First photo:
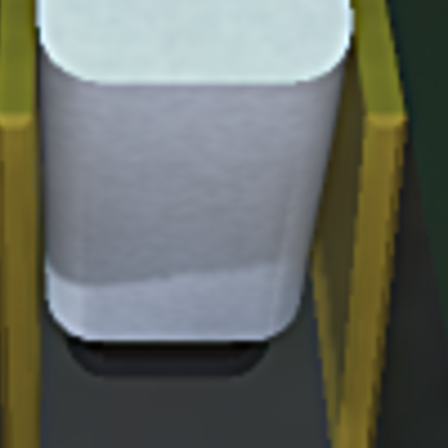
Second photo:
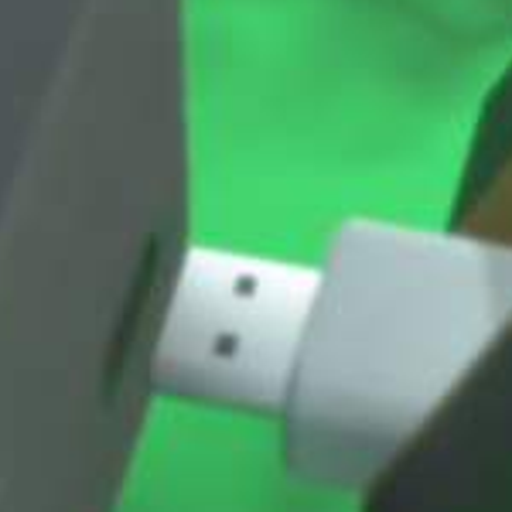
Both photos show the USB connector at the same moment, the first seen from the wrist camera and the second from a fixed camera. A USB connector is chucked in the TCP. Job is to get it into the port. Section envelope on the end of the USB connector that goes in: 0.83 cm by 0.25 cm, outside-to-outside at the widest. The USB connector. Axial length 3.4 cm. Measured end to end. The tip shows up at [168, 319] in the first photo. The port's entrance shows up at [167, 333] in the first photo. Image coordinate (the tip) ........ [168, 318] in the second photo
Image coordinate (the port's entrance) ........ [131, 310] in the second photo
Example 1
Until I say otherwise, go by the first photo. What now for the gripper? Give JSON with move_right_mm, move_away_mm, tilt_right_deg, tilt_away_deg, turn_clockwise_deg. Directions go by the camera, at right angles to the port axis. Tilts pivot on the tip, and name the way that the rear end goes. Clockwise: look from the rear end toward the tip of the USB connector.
{"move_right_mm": 0.0, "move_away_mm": -0.1, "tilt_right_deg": 0, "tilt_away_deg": 0, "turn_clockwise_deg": 0}
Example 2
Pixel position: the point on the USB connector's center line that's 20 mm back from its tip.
[181, 149]
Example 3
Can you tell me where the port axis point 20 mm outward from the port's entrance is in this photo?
[180, 168]
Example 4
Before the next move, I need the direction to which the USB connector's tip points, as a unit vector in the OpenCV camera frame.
[0.00, 0.55, 0.84]
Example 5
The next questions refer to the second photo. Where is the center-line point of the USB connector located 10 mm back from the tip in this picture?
[374, 358]
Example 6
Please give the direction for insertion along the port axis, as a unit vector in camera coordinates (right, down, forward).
[-0.97, -0.17, 0.15]
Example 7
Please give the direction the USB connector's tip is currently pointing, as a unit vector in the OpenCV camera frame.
[-0.97, -0.17, 0.15]
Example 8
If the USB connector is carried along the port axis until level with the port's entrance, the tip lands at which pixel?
[131, 311]
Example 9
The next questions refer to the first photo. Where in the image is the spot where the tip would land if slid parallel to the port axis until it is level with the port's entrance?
[167, 331]
